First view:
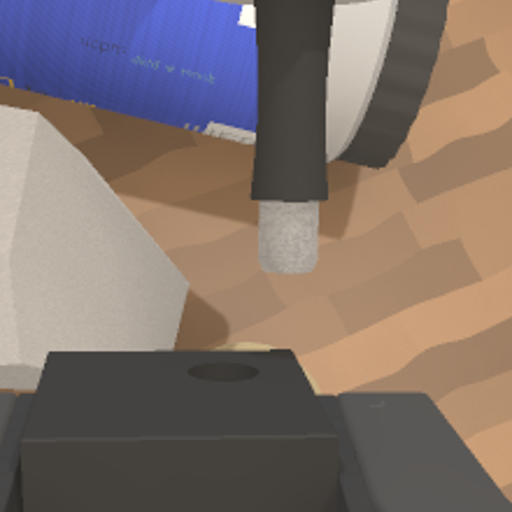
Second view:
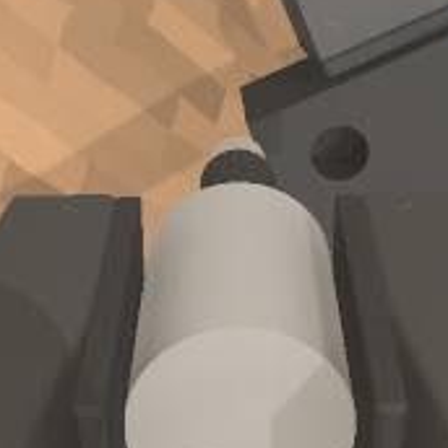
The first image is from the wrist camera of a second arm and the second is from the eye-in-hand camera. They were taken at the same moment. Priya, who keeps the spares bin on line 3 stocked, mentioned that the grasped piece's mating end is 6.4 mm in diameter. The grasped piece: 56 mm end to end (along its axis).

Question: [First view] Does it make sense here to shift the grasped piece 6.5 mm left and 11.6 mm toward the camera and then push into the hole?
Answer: No. Swing the grasped piece's tail end 3 deg toward the camera, pivoting on its tip. Then make that move, and slide it straight in.
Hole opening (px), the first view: (223, 371)
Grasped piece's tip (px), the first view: (287, 270)
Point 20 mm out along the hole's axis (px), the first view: (225, 171)
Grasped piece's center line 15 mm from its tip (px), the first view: (291, 128)
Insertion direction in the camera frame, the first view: [0.00, 0.96, 0.29]
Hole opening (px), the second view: (340, 153)
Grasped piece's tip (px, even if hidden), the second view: (237, 159)
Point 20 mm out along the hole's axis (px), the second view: (363, 216)
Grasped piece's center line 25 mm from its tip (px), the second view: (238, 252)
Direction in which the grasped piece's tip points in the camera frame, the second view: [-0.01, -0.40, 0.92]
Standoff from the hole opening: 8.4 mm
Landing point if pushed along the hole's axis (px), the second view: (234, 135)
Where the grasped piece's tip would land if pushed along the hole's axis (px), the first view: (285, 344)
